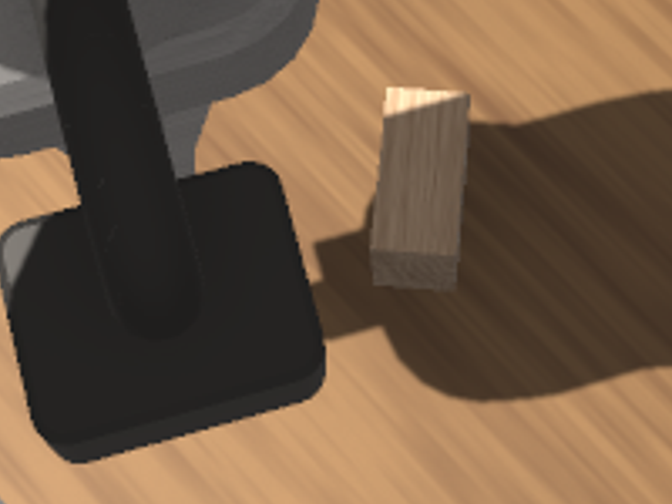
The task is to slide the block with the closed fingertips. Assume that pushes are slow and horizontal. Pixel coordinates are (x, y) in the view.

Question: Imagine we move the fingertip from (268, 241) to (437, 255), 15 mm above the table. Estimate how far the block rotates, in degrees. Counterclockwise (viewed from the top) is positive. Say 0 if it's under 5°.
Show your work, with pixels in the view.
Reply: In the view, it goes mostly right.
The center of mass is at (421, 189).
The push's line passes below the center of mass.
Pushing right, below the center of mass, turns it counterclockwise.
Answer: 52
